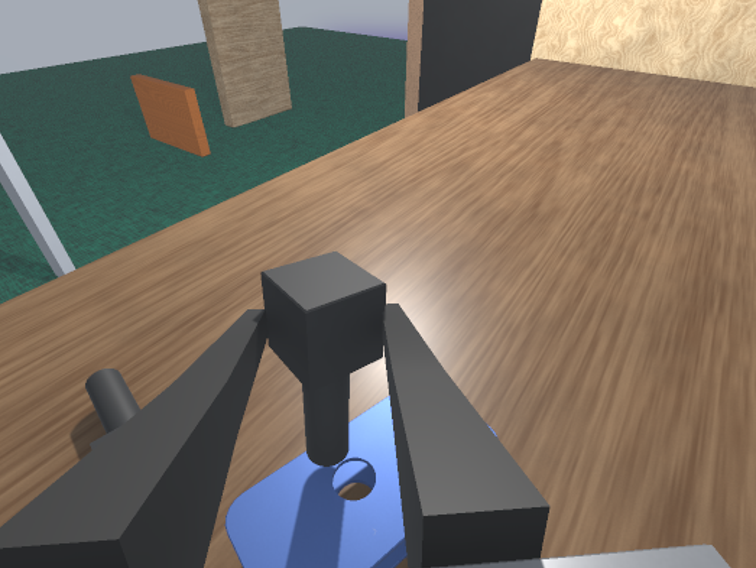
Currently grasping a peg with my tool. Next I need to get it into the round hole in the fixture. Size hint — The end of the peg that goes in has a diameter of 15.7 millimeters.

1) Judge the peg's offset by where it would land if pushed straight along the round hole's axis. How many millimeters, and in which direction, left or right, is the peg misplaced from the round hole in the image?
8.6 mm, left
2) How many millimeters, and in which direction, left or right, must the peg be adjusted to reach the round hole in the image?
8.6 mm, right
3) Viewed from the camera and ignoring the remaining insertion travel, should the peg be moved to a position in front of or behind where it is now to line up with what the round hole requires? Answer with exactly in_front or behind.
in_front
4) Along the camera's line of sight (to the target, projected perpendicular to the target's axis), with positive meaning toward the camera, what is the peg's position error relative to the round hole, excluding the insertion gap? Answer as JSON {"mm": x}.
{"mm": -7.8}
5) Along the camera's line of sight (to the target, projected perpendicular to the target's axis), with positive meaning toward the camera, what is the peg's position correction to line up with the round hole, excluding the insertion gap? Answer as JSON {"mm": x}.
{"mm": 7.8}
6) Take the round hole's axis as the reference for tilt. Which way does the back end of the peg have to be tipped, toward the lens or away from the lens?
Toward the lens
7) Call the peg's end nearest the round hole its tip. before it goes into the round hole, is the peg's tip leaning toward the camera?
yes
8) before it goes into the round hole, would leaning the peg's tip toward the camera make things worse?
yes
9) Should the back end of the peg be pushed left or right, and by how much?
Left, 4°
